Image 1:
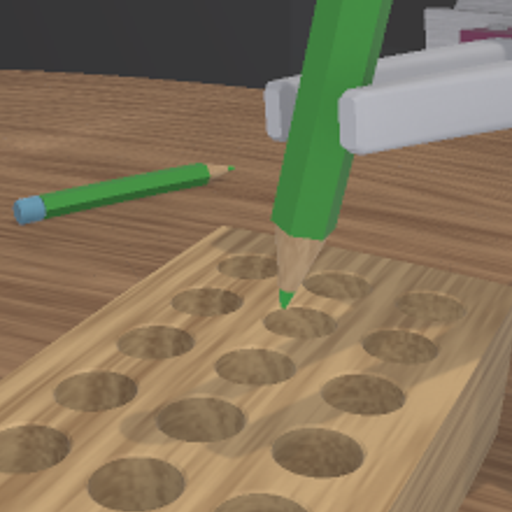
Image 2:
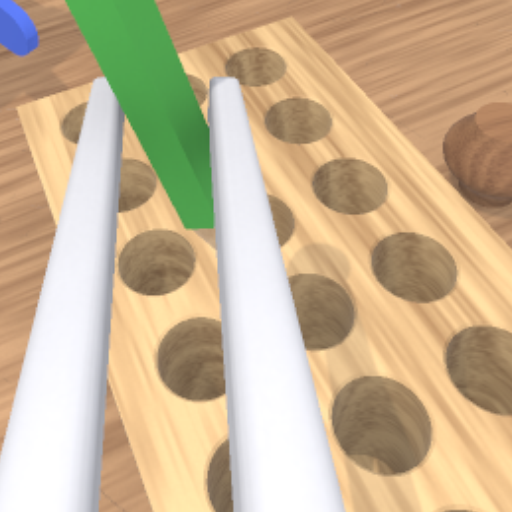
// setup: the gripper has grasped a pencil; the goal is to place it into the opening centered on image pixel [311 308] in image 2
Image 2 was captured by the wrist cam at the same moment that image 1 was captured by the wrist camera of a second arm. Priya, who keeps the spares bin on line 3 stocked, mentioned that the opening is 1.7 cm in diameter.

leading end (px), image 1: (283, 307)
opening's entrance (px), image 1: (201, 417)
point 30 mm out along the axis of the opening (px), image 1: (200, 272)
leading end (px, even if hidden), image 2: (233, 260)
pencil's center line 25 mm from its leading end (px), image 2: (190, 169)
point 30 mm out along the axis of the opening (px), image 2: (315, 214)
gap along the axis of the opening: 26.6 mm
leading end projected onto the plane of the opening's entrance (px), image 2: (239, 340)
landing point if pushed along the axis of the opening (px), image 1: (277, 437)

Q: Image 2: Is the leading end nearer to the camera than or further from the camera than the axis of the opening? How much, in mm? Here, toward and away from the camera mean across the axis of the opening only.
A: 7.5 mm nearer

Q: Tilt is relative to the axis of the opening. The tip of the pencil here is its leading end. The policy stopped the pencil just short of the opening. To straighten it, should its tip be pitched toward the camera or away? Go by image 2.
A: Its tip should be pitched toward the camera.

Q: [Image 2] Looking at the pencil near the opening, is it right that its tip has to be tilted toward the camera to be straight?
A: Yes

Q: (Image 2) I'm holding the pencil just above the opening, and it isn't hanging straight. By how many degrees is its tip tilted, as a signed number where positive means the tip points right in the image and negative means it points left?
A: 12.3°

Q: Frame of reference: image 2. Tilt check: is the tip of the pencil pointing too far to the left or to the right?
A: right

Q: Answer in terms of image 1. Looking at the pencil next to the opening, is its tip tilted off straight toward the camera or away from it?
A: Its tip is tilted off away from the camera.

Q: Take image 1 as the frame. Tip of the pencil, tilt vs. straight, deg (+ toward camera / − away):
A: -8.6°
